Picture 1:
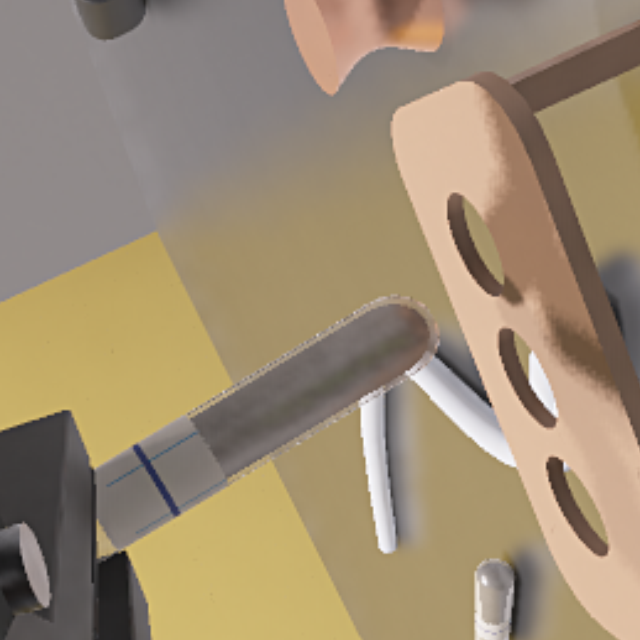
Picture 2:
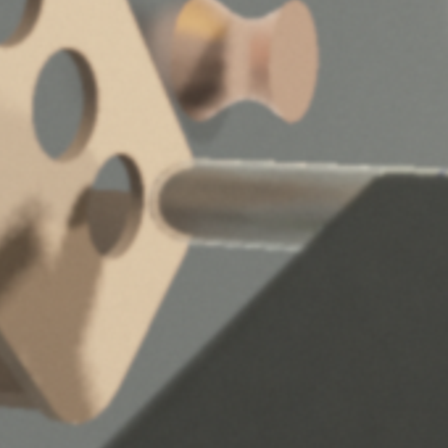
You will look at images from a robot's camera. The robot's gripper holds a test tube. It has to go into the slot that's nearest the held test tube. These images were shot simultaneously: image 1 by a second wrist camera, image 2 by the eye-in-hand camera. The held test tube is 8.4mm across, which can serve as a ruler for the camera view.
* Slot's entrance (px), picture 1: x=474, y=245
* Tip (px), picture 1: x=429, y=315
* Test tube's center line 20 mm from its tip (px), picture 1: x=257, y=419
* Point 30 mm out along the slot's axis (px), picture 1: x=199, y=365
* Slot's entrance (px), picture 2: x=117, y=205
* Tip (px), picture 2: x=157, y=199
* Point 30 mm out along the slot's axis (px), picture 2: x=387, y=221
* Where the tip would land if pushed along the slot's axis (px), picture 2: x=92, y=195
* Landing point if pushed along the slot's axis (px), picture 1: x=499, y=285

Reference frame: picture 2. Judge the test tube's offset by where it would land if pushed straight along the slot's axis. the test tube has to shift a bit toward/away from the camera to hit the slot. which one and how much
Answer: away, 5 mm

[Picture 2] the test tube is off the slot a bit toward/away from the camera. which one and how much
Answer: toward, 5 mm

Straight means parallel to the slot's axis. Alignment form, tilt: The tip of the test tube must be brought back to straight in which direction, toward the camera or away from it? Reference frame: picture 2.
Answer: The tip must be brought back 9.0° toward the camera.

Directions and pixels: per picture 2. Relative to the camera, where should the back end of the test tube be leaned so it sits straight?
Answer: Away from the camera
